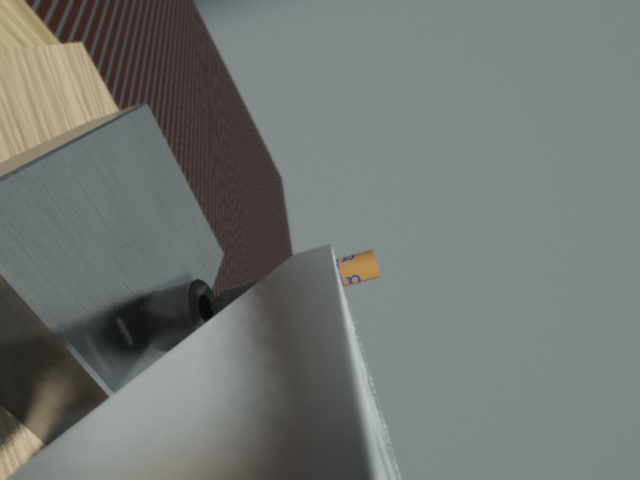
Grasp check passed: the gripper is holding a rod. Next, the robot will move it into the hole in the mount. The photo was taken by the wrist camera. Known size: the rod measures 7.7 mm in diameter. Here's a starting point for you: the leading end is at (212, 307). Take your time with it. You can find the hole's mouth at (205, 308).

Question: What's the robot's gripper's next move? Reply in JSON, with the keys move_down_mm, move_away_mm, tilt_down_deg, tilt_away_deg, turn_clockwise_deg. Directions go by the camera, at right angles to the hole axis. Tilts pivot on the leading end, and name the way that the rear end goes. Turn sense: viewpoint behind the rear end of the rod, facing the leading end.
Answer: {"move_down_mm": 0.0, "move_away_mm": 0.0, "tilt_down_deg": 0, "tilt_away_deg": 0, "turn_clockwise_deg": 0}
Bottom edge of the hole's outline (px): (209, 323)
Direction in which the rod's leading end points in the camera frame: [-0.96, 0.27, 0.12]
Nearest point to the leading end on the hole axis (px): (212, 307)
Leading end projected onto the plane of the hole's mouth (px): (205, 308)
